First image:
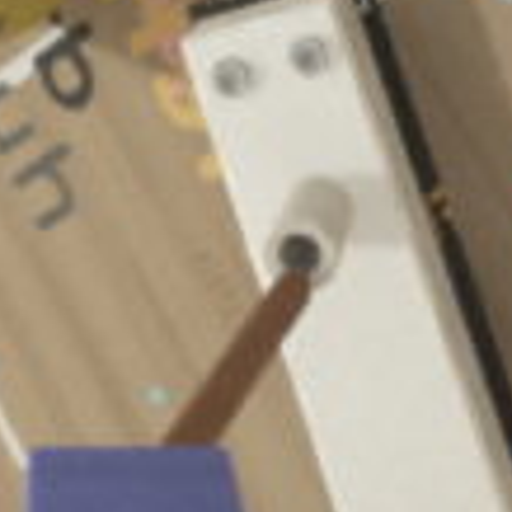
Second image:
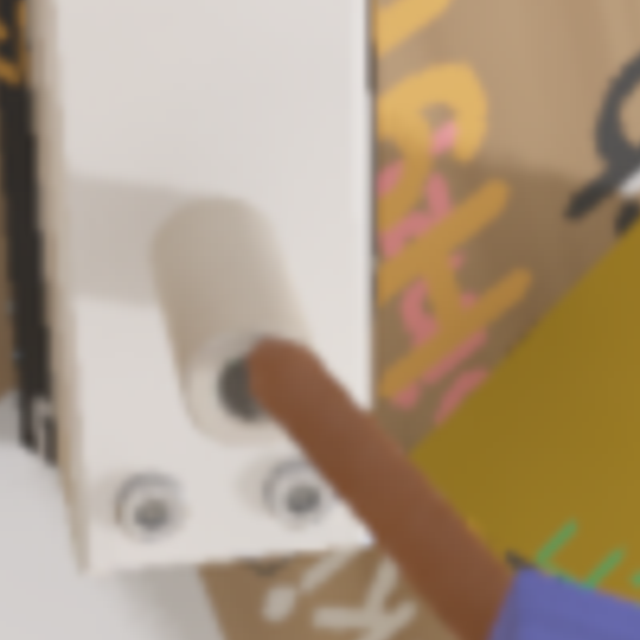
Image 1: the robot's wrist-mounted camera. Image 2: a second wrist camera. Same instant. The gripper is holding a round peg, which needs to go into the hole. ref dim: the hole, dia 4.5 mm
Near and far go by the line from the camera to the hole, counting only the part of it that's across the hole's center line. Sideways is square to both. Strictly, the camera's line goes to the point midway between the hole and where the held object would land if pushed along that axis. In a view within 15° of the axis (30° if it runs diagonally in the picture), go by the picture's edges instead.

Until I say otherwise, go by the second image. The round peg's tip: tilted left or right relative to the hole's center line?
left
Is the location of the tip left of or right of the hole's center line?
right
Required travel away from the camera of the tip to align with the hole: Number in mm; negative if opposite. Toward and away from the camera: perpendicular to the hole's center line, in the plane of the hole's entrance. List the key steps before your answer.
The second image: tip at (269, 357), hole at (254, 390)
The first image: tip at (299, 280), hole at (300, 256)
Let g be the gap along the axis, d the offset away from the second image's camera, and s the offset to the right in the second image
s ≈ 1.3 mm
In the second image it looks -1.6 mm out along the axis: 0.52 g + 0.85 d - 0.01 s = -1.6
In the first image it looks 2.3 mm out along the axis: 0.34 g - 0.56 d + 0.76 s = 2.3
Solving: g = 0.4 mm, d = -2.1 mm
Answer: 2.1
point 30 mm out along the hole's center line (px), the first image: (256, 359)
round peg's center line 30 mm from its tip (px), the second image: (475, 597)
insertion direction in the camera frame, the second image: [-0.24, -0.51, 0.82]
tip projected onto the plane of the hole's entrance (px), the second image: (268, 353)
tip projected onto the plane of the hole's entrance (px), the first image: (299, 279)
